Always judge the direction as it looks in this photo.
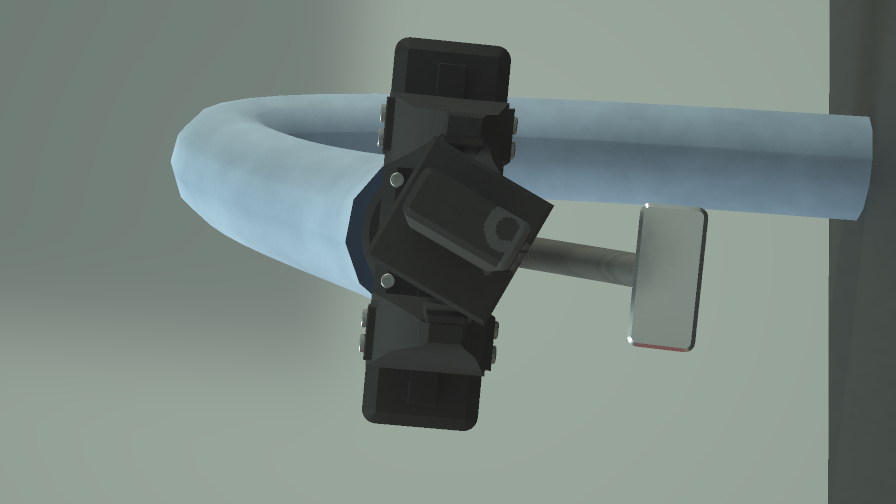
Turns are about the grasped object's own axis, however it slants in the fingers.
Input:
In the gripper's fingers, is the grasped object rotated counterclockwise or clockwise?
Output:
clockwise
